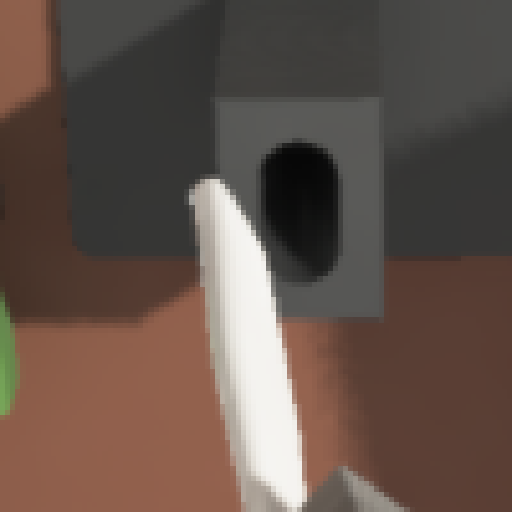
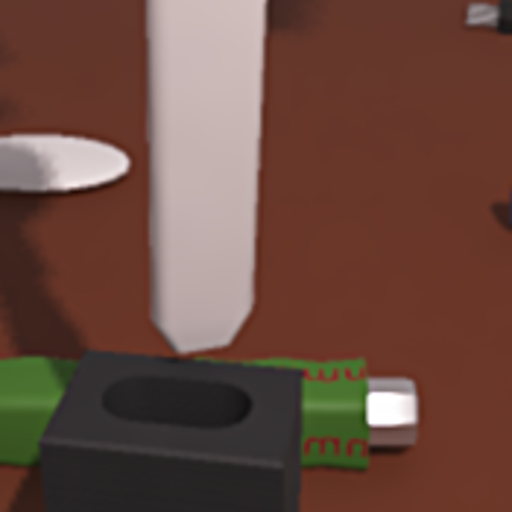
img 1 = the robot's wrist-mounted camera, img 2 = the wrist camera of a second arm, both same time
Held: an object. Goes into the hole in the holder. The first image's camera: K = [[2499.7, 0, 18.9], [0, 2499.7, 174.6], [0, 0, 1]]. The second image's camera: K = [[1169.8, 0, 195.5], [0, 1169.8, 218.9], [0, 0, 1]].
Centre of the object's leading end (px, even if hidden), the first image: (226, 212)
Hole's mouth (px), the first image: (299, 213)
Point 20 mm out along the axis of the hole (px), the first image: (295, 300)
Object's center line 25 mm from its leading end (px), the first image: (241, 310)
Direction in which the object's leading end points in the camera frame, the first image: [0.03, -0.32, 0.95]
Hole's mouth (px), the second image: (176, 401)
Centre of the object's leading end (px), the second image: (201, 343)
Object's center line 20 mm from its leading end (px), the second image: (204, 171)
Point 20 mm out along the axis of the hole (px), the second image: (170, 216)
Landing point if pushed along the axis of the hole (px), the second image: (201, 363)
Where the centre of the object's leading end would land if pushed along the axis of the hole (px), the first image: (227, 202)
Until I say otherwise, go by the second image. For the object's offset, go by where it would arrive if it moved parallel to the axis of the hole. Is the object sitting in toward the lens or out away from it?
out
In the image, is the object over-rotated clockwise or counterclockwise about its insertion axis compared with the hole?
counterclockwise
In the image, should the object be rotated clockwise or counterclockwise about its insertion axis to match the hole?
clockwise
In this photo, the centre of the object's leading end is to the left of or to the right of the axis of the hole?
Right
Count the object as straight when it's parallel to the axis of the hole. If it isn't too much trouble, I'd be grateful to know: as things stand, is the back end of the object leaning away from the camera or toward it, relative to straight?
Toward
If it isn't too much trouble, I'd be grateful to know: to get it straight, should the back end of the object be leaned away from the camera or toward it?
Away
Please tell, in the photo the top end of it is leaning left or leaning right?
right
